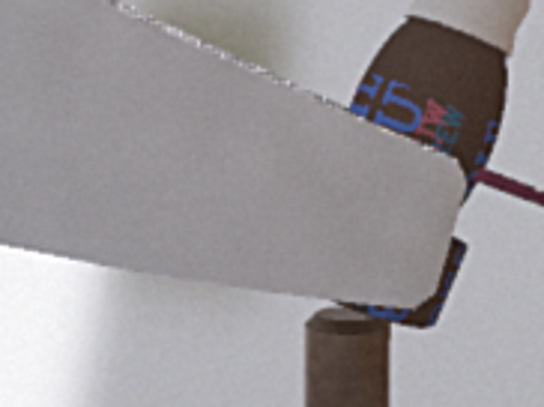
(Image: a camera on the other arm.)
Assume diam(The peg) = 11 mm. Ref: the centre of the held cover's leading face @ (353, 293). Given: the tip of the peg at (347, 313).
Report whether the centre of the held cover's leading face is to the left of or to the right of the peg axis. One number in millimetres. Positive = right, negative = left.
0.6

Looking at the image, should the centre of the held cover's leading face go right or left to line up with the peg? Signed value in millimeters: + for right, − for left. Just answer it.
-0.6

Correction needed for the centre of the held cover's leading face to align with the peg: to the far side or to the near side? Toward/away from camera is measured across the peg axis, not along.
far side

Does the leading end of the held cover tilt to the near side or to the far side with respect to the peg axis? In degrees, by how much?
near side, 1.0°

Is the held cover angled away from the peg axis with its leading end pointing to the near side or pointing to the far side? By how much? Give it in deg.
near side, 1.0°
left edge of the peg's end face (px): (315, 312)
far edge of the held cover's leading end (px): (352, 277)
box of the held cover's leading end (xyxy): [270, 257, 434, 329]
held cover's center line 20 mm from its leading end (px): (418, 135)
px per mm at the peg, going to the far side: 1.8
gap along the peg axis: 4.9 mm
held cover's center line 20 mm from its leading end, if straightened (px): (354, 122)
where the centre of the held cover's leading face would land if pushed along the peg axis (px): (352, 333)
